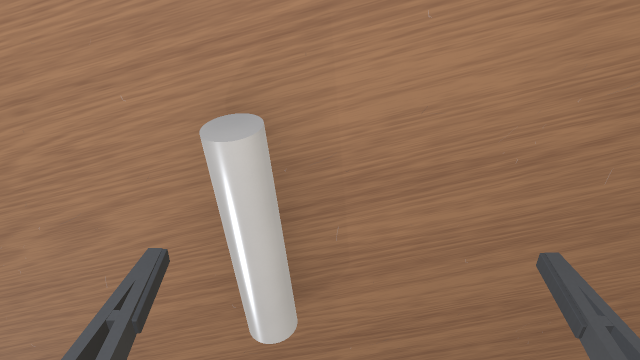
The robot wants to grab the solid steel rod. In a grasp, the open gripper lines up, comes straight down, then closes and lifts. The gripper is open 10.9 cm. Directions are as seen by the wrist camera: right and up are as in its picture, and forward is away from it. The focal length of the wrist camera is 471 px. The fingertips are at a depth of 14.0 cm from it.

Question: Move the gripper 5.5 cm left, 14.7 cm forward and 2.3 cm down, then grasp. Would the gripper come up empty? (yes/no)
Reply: yes

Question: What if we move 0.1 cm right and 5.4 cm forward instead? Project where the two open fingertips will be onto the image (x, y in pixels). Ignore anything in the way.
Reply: [212, 233] and [478, 236]

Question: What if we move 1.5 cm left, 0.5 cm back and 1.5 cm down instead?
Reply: [112, 309] and [494, 313]

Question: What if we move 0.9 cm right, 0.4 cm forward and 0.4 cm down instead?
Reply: [201, 266] and [559, 270]
